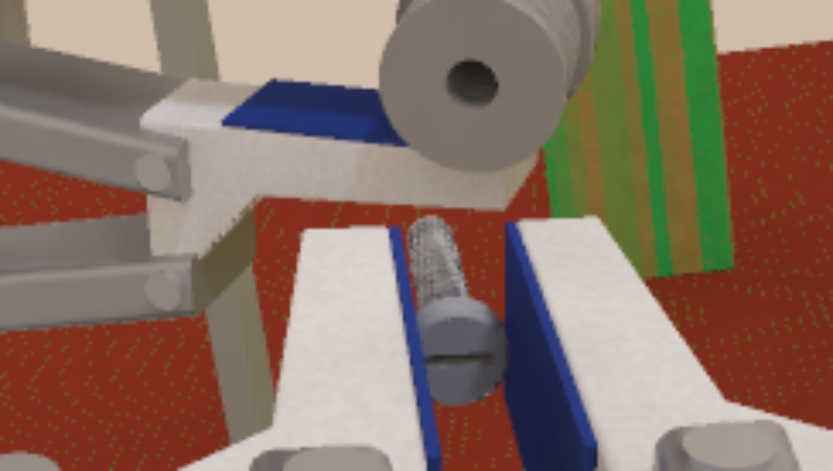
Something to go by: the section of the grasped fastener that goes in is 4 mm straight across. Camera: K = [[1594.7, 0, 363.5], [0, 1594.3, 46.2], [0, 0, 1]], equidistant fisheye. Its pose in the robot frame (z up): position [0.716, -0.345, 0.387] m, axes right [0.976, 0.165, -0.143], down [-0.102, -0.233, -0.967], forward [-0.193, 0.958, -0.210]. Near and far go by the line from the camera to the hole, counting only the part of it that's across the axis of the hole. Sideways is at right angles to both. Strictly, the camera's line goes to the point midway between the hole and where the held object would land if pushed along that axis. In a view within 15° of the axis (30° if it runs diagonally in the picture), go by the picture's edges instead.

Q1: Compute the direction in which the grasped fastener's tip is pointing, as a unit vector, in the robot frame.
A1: [-0.20, 0.98, 0.06]
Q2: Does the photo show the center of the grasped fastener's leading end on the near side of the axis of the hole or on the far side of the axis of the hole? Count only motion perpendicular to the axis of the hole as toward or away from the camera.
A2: far side
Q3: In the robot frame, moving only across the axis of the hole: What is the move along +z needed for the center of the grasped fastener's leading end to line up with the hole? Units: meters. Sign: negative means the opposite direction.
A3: 0.0055
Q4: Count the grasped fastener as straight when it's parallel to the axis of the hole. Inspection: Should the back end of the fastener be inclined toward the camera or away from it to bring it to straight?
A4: The back end should be inclined 9° away from the camera.
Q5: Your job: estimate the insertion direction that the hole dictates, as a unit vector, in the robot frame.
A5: [0.06, 0.99, 0.08]
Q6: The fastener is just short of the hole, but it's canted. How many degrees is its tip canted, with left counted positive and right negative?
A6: +13°
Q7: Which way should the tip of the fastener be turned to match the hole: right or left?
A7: Right
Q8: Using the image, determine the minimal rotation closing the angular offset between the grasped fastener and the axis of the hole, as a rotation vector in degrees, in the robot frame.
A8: [1, 1, -15]
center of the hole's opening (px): (471, 85)
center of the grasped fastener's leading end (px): (429, 237)
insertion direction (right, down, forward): [0.21, -0.32, 0.92]
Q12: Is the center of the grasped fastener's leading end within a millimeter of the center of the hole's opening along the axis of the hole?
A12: no
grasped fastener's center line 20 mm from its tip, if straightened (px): (381, 354)
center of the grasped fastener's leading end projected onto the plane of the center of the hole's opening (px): (470, 139)
